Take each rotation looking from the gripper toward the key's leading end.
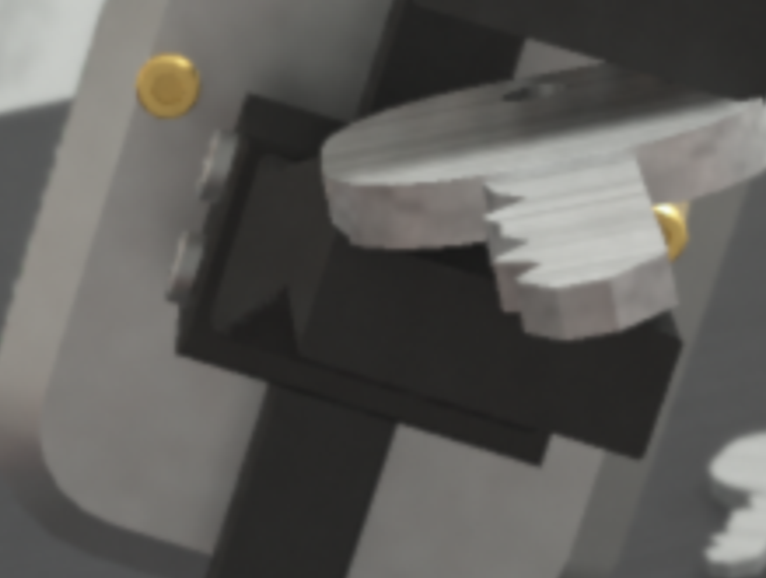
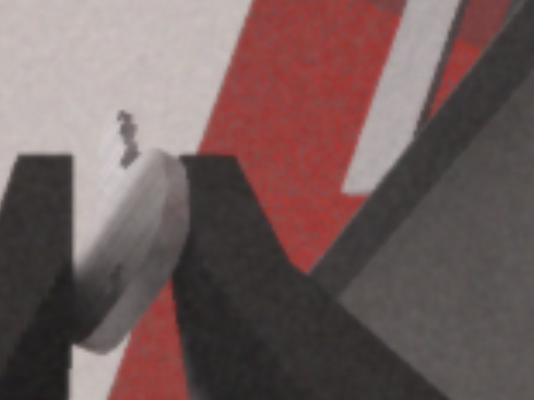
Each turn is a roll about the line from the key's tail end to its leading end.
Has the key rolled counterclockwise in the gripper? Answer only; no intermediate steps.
No
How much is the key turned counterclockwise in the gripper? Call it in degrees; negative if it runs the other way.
-29
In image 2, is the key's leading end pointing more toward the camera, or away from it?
Away
